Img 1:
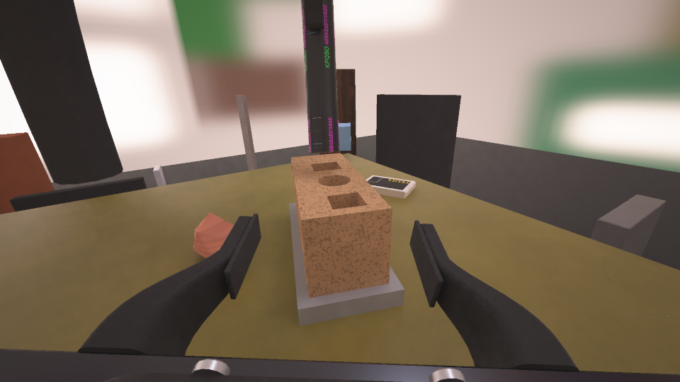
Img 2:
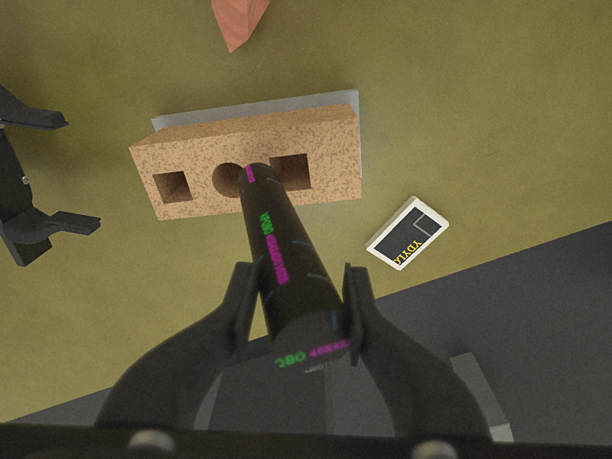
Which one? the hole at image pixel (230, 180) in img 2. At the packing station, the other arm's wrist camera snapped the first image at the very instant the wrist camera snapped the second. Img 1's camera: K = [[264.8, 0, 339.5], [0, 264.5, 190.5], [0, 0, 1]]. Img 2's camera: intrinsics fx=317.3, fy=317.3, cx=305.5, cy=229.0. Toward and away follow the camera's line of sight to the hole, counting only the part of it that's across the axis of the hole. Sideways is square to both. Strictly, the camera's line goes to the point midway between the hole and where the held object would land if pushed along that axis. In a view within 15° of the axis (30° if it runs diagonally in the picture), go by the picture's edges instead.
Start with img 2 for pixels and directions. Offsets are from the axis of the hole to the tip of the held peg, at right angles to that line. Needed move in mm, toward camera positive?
-12.7 mm
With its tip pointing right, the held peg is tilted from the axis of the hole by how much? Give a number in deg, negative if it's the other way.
-14
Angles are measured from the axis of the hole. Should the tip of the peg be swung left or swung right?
It should be swung right.
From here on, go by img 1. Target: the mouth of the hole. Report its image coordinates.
(334, 180)
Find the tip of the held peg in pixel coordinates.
(324, 152)
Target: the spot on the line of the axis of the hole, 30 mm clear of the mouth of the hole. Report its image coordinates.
(332, 132)
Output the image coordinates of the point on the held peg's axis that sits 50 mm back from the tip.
(320, 75)
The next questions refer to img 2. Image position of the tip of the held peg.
(257, 182)
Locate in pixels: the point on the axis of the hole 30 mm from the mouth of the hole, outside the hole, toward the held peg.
(216, 204)
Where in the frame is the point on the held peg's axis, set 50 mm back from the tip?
(275, 233)
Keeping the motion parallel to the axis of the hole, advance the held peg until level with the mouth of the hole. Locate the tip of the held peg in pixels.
(261, 172)
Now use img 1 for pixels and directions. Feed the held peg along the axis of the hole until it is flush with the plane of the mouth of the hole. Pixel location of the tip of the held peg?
(325, 172)
